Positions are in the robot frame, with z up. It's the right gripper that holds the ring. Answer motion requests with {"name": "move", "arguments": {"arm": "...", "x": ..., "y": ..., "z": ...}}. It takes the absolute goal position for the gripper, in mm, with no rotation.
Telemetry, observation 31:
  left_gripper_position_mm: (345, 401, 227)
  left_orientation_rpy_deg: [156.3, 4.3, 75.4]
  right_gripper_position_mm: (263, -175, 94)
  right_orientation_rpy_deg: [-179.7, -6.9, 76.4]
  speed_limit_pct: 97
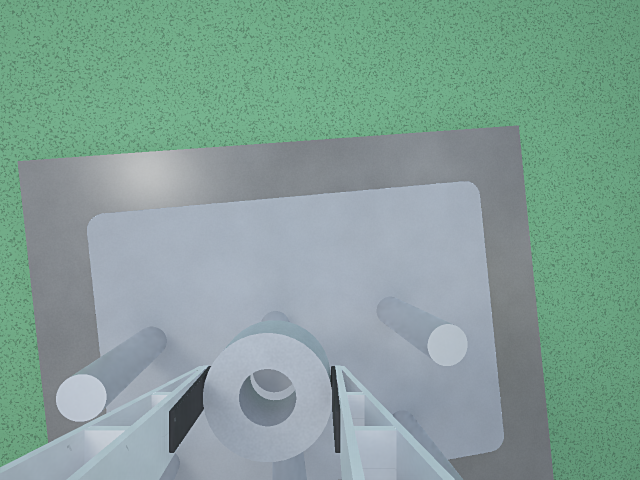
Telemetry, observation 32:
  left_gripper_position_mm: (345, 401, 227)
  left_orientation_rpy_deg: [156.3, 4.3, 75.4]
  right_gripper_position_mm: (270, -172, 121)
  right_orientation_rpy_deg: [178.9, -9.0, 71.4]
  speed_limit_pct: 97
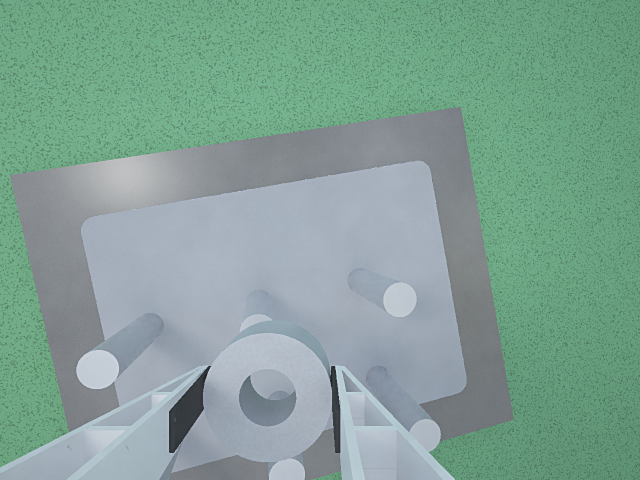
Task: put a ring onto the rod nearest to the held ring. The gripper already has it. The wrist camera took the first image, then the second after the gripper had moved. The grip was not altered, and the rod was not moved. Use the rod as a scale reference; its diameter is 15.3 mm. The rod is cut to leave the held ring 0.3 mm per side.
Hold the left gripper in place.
{"name": "move", "arguments": {"arm": "left", "x": 345, "y": 401, "z": 227}}
